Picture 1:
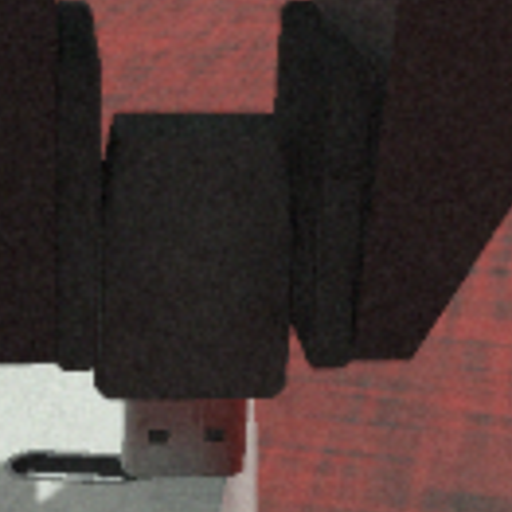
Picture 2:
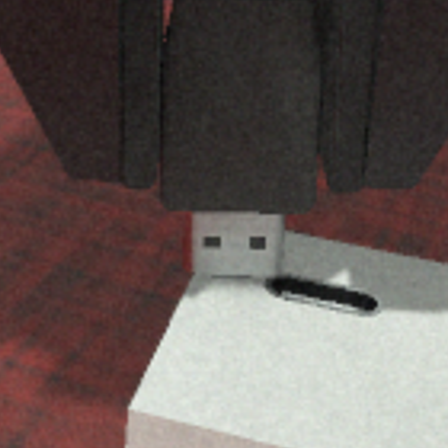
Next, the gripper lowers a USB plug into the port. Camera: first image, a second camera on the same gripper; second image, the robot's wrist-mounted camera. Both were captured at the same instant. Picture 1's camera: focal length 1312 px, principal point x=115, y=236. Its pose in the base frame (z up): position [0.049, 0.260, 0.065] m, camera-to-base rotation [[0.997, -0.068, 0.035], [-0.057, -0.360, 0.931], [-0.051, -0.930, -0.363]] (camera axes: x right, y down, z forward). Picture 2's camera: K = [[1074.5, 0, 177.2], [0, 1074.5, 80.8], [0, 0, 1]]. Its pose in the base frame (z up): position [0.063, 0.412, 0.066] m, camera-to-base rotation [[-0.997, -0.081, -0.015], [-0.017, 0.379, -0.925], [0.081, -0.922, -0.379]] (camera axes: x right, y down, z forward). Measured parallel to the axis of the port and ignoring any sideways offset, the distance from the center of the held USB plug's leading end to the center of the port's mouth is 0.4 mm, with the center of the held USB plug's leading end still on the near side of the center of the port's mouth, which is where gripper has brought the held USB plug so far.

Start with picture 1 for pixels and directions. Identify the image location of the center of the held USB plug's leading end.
x=183, y=469

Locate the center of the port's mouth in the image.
x=73, y=467

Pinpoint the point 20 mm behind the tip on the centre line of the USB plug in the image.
x=194, y=189

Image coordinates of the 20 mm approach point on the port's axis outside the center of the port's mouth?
x=53, y=192

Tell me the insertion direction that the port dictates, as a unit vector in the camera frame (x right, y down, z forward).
[0.05, 0.93, 0.36]

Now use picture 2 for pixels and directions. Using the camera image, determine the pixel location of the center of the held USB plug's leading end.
x=232, y=270

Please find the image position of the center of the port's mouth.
x=323, y=294

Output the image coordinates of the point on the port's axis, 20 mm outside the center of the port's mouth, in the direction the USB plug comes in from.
x=359, y=65

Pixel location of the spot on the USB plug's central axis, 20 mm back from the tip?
x=241, y=41

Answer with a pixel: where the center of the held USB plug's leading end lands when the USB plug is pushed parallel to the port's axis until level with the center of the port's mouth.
x=232, y=274

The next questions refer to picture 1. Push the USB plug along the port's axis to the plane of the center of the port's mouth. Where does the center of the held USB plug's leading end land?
x=183, y=474

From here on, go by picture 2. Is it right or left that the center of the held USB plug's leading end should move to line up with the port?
right

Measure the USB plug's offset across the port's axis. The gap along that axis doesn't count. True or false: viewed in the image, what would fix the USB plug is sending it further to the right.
True

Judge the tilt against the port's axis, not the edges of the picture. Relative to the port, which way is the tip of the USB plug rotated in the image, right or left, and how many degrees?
Right, 3.8 degrees

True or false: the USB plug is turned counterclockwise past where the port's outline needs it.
True
